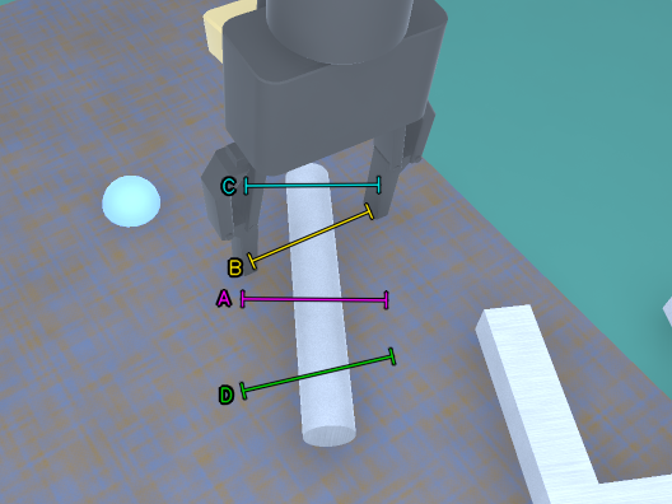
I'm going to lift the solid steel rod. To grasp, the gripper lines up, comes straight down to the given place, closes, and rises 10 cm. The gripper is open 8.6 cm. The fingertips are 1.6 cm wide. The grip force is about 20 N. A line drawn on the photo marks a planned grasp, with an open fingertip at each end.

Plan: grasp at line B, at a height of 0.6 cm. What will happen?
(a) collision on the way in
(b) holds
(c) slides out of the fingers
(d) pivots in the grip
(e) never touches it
d
